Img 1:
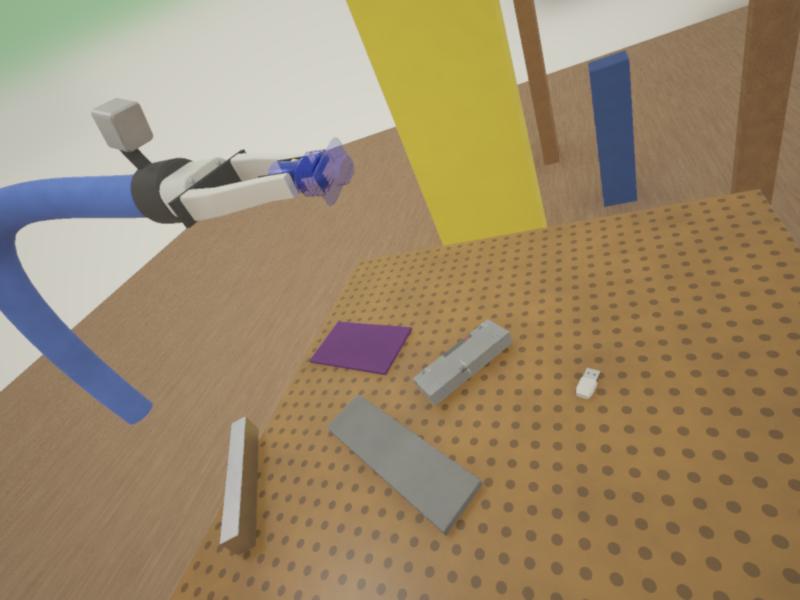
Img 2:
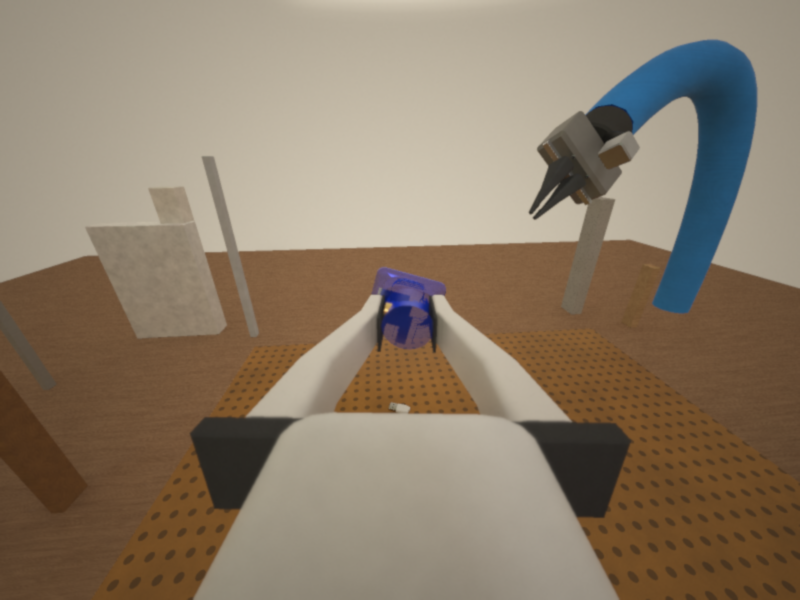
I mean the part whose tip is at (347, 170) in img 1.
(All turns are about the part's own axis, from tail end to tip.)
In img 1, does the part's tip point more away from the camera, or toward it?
toward
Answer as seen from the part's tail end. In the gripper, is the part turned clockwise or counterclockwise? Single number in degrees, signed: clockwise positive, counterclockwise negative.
15
